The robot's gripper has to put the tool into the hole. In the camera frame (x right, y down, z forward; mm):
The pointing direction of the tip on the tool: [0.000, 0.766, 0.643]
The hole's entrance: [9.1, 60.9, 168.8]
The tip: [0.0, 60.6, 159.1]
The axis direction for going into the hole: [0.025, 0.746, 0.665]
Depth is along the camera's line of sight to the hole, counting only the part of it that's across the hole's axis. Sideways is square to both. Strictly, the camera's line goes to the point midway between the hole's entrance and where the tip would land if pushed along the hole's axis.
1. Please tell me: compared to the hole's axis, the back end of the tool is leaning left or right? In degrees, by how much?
right, 1°
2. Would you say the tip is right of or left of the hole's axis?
left
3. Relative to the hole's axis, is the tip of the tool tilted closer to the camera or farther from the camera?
closer
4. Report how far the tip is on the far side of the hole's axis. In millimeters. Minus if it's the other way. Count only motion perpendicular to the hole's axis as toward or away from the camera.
-7.1
